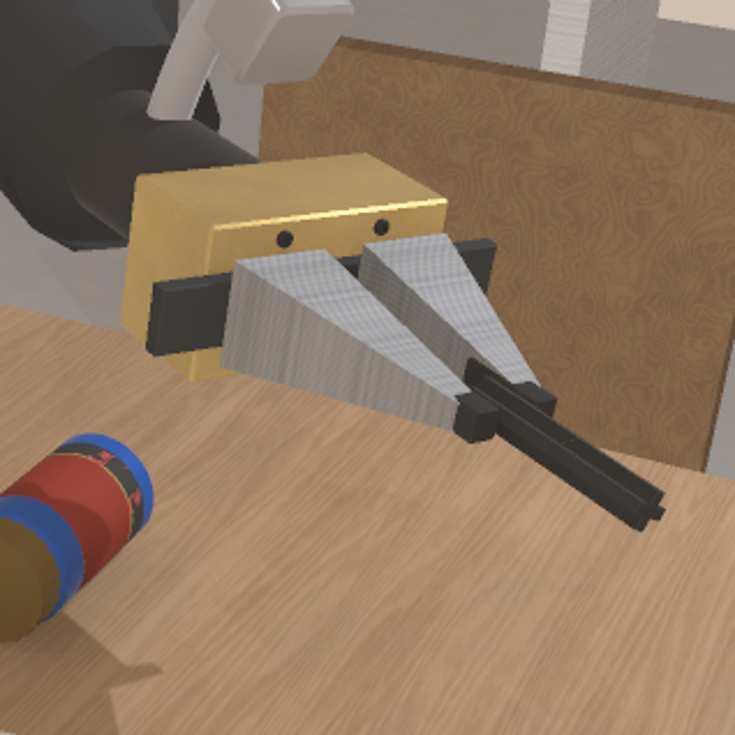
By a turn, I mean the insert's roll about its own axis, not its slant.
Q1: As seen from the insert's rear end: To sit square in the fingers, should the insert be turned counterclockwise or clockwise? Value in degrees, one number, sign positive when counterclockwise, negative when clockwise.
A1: -24
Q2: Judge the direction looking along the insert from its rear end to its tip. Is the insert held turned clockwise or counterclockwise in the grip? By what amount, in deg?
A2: counterclockwise, 24 degrees
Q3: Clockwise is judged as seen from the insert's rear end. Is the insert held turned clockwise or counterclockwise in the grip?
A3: counterclockwise
